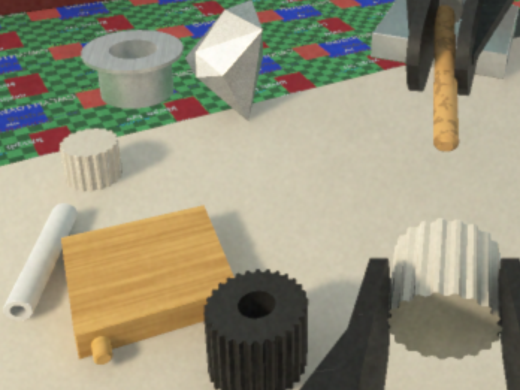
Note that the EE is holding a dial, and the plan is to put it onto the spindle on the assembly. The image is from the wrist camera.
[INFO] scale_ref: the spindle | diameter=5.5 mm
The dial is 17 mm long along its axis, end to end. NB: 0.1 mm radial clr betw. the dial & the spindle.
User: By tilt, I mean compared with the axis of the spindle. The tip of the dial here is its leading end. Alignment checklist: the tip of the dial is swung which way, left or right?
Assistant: right
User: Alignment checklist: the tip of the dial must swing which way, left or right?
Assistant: left
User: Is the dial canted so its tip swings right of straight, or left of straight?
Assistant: Right
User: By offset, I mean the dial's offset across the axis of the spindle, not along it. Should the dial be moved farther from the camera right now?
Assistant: No
